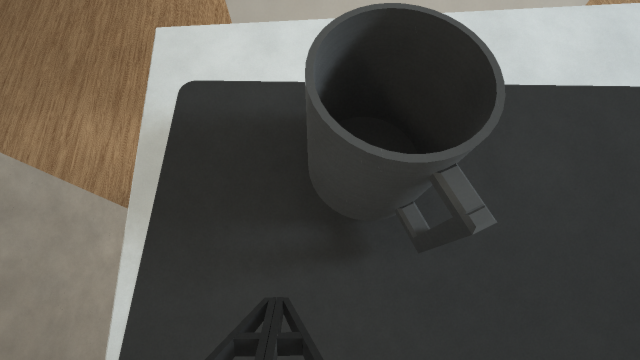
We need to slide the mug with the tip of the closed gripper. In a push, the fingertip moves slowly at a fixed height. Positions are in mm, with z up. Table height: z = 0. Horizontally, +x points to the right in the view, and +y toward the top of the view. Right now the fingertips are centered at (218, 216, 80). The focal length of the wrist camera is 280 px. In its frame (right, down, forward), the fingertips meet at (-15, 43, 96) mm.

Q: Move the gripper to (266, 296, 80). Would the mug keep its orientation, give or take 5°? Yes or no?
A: Yes

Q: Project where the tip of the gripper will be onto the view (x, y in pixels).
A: (394, 110)

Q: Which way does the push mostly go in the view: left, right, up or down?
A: up
